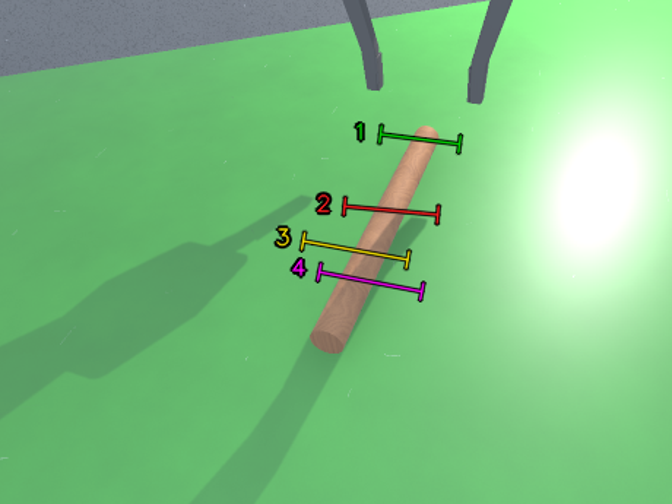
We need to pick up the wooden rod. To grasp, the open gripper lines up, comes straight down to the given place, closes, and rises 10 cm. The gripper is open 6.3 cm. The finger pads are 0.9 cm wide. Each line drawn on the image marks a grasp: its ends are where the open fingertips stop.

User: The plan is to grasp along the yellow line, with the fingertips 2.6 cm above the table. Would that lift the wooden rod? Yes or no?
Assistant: No
